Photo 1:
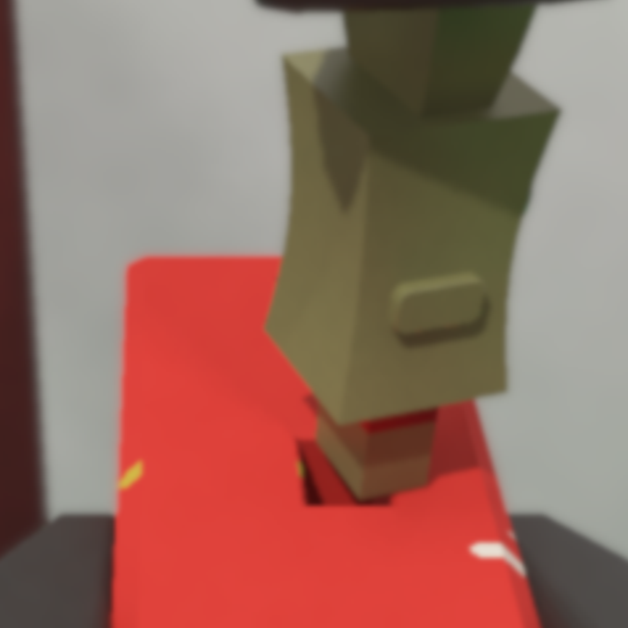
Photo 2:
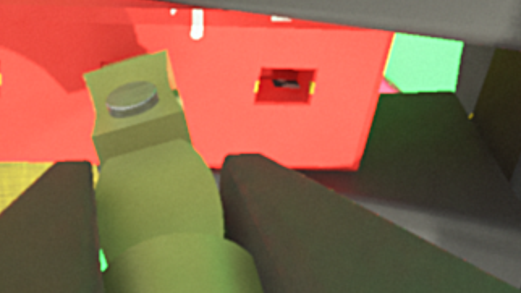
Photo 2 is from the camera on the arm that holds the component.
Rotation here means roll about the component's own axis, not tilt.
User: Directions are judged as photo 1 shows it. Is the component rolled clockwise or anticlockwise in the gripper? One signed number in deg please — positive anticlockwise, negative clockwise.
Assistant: 15
